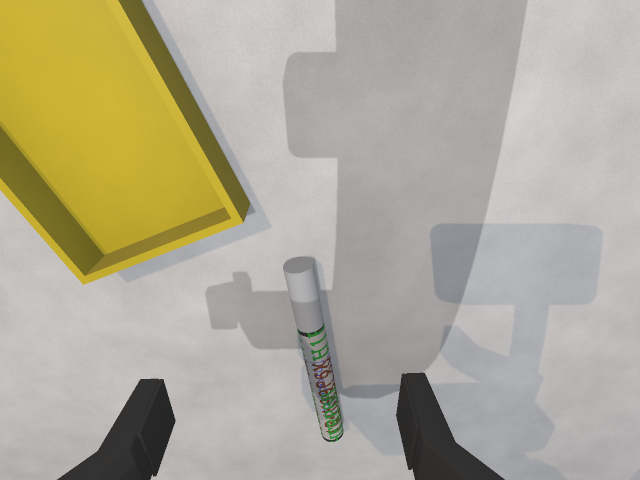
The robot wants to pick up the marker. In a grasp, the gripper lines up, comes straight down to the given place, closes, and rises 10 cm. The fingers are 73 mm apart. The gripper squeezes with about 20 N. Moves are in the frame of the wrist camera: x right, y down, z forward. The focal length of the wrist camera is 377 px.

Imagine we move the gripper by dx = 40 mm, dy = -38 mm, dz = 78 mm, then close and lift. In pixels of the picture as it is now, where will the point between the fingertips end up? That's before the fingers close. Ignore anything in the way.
[375, 264]

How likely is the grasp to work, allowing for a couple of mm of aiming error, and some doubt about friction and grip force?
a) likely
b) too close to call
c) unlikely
c
